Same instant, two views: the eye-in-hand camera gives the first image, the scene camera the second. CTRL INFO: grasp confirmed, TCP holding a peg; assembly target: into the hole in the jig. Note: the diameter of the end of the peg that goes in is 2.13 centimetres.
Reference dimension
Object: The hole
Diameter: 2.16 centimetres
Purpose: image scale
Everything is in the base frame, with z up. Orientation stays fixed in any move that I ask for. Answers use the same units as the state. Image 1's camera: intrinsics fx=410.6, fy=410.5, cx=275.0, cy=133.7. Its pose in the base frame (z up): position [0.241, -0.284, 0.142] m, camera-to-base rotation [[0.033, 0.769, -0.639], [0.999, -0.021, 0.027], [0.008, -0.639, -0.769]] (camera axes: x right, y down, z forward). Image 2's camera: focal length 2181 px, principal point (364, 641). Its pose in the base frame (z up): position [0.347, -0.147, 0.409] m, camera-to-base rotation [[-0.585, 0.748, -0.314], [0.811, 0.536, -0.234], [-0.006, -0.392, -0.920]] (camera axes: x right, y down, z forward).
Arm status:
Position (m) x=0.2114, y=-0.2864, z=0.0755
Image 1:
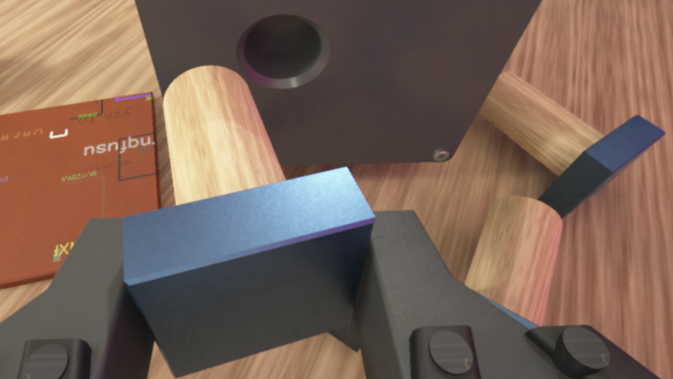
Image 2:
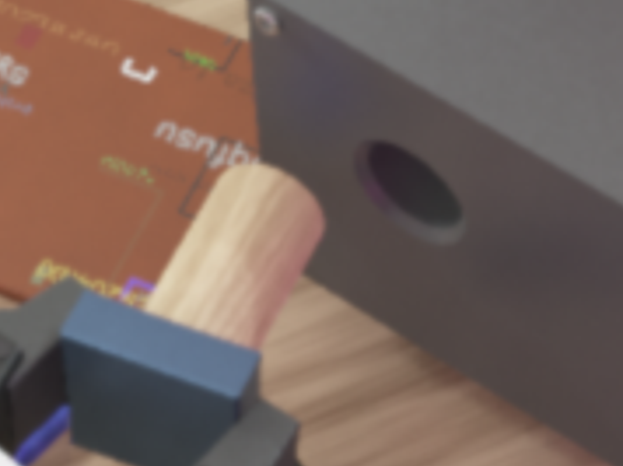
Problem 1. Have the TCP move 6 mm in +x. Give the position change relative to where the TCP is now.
x=0.0060, y=0.0000, z=0.0000
